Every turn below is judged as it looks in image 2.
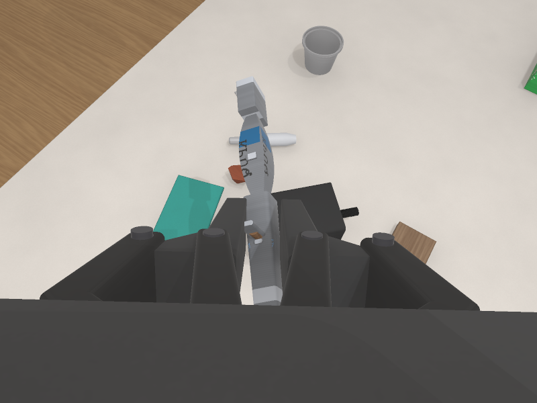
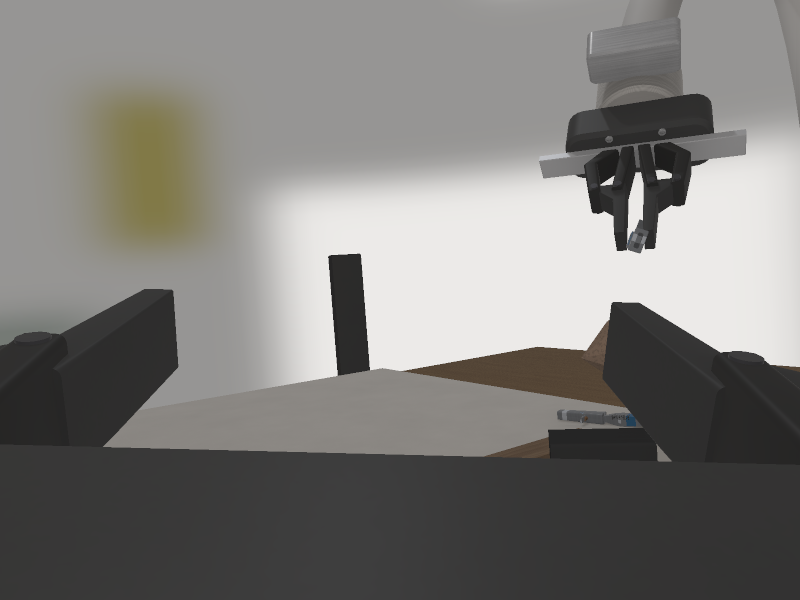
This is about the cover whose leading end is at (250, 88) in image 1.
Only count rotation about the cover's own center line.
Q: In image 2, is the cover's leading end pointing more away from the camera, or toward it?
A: toward

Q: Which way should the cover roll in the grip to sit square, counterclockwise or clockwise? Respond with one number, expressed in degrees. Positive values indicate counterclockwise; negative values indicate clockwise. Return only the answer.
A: 21.9

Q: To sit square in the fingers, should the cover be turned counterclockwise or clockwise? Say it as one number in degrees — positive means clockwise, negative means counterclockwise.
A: -21.9
